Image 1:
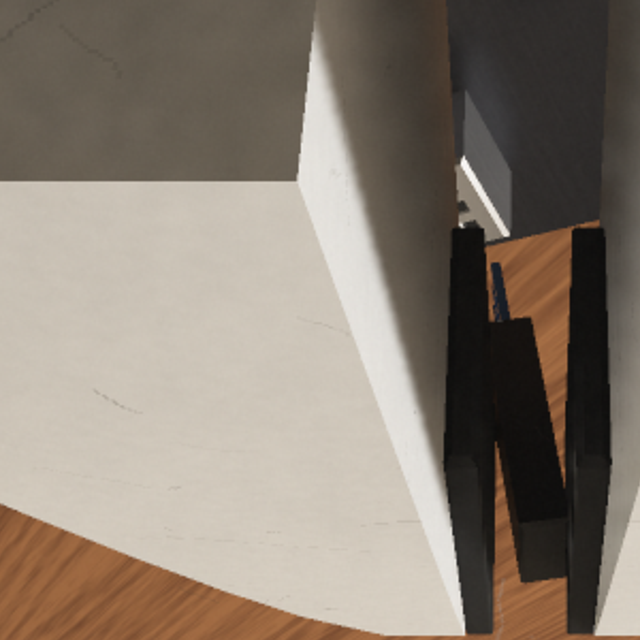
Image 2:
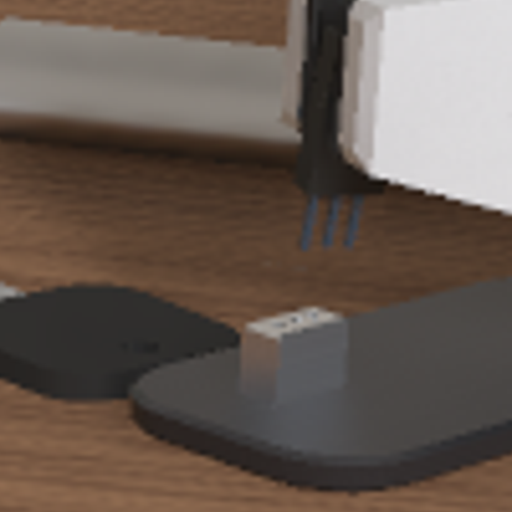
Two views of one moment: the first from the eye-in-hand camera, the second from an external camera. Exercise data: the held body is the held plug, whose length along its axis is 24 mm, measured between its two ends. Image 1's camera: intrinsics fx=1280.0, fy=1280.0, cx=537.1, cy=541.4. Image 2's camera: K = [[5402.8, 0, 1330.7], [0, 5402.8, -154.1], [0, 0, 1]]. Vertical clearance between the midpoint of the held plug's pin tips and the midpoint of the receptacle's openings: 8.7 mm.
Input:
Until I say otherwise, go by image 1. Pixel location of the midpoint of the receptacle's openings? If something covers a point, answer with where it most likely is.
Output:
(458, 208)

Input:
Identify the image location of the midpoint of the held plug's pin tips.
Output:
(496, 287)

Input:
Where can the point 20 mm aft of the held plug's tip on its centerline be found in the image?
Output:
(535, 502)

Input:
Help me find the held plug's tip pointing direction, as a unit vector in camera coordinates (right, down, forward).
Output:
[-0.16, -0.87, 0.48]

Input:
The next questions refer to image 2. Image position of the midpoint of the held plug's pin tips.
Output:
(325, 247)

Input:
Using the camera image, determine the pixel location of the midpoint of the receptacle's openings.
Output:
(296, 320)

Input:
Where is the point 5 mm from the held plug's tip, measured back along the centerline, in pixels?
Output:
(335, 203)

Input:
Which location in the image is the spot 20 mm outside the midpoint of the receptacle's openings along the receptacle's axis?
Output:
(311, 133)

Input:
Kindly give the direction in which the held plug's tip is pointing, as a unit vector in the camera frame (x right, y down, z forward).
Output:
[-0.24, 0.93, 0.29]

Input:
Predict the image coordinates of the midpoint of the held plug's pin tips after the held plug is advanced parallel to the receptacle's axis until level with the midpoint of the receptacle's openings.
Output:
(319, 329)

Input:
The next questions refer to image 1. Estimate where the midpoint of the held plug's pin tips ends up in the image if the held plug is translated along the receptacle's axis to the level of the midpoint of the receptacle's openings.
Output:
(497, 200)

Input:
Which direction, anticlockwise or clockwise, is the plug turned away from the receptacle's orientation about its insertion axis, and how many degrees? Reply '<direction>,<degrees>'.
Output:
clockwise,20.2

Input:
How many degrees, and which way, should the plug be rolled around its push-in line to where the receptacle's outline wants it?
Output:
20.2° counterclockwise.

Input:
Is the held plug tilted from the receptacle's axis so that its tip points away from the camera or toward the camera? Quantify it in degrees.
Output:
Away, 3.4°

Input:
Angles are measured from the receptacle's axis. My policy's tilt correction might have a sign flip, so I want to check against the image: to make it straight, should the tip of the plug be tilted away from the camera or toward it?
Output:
The tip should be tilted toward the camera.

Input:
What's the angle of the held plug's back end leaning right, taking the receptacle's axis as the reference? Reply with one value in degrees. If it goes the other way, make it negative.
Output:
+8.8

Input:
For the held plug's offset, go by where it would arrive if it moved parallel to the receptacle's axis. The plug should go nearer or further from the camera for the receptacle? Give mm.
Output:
Further, 1.1 mm.

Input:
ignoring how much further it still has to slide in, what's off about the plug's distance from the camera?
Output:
it's too close

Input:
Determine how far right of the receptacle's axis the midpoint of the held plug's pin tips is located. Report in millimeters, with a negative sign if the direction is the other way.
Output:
+3.2

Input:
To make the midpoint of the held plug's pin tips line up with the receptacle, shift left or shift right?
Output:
Left

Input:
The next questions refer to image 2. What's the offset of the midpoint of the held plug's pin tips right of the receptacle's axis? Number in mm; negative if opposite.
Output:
+2.3

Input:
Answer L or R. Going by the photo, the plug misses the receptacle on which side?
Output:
R
